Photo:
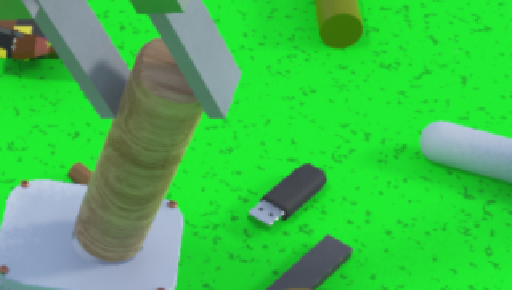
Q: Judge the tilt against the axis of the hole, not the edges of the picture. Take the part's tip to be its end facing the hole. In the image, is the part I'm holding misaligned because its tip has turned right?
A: No
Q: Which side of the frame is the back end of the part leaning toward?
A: Right
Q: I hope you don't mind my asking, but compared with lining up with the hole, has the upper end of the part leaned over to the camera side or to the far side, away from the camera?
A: Camera side
